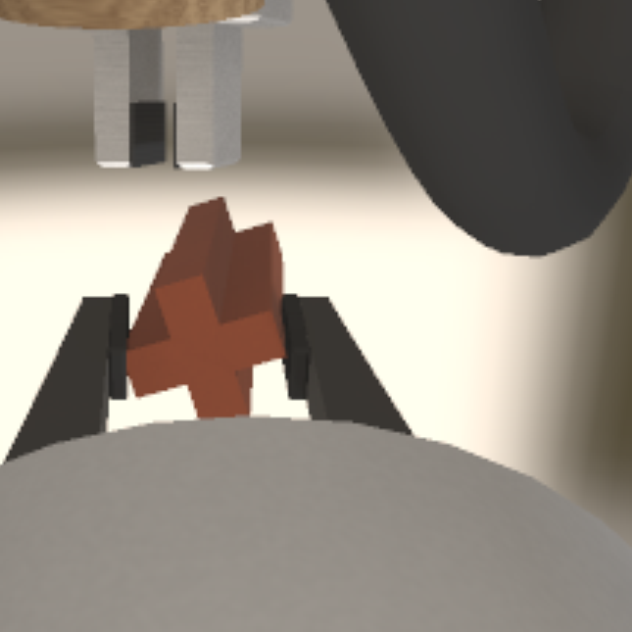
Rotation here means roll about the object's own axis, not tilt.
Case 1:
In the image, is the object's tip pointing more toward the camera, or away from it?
away
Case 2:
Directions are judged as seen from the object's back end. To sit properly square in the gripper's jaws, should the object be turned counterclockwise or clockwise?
clockwise
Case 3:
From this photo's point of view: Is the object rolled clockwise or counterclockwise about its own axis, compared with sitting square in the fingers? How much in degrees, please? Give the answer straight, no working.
18.2° counterclockwise
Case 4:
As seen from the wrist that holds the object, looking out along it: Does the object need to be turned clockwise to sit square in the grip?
yes
